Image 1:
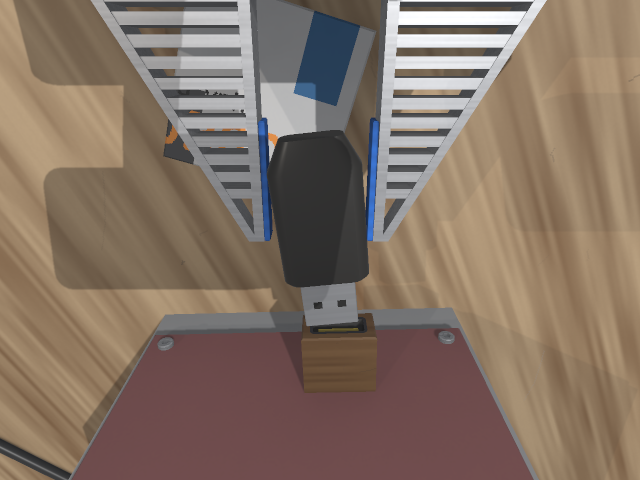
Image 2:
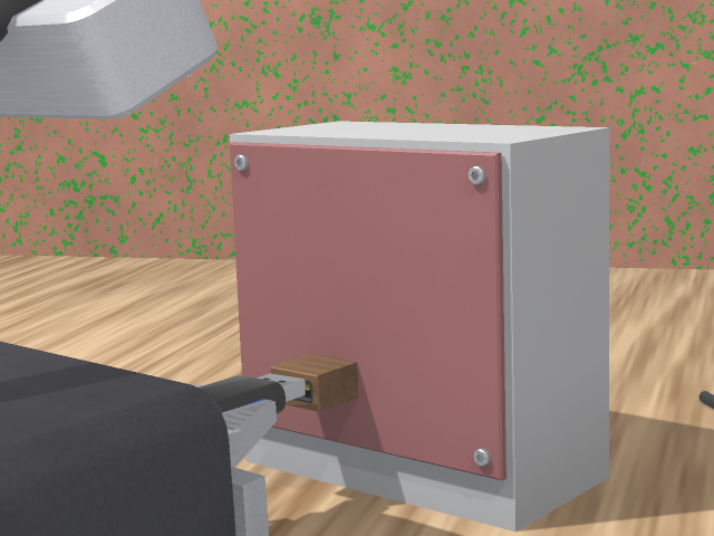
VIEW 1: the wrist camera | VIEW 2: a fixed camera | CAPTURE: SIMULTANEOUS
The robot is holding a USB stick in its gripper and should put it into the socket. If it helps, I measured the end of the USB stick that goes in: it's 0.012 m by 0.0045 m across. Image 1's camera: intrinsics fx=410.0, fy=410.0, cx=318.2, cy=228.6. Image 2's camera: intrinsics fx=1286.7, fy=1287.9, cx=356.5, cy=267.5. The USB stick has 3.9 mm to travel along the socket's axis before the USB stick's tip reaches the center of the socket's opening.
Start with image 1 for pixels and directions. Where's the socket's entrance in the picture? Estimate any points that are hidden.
(338, 325)
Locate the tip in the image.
(332, 318)
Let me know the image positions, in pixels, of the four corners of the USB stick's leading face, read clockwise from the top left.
(306, 314), (356, 310), (358, 322), (306, 327)
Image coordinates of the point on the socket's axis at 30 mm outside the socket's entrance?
(336, 210)
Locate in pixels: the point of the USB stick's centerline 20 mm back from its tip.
(323, 243)
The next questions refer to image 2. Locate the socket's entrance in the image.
(293, 389)
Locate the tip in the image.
(287, 384)
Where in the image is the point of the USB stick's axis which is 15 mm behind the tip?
(251, 396)
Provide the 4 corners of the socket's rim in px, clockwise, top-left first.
(276, 377), (310, 383), (311, 401), (277, 394)
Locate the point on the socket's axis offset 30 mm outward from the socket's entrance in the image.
(213, 416)
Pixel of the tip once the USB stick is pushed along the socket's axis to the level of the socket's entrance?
(297, 380)
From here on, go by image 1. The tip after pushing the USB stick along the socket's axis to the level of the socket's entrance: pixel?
(332, 331)
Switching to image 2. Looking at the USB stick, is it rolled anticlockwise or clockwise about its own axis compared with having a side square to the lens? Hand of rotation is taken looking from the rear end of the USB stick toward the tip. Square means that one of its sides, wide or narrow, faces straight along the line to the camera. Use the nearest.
Clockwise
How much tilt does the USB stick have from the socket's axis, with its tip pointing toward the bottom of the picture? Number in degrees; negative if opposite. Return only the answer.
0
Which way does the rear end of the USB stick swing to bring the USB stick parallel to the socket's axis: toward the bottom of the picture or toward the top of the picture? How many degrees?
0 deg
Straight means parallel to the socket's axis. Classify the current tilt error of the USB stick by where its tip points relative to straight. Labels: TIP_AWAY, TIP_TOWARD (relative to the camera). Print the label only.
TIP_AWAY
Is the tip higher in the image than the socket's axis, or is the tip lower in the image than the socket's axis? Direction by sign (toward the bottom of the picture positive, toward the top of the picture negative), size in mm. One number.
-2
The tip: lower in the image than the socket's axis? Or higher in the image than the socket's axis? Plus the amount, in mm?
2 mm higher
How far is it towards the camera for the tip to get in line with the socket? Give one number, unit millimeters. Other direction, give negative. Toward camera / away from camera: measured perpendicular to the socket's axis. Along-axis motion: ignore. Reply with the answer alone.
-2
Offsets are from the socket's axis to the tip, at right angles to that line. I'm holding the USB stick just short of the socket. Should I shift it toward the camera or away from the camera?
I should shift it away from the camera.
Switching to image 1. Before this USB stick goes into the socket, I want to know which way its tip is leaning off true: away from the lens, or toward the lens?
Away from the lens
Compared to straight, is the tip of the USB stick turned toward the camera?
No
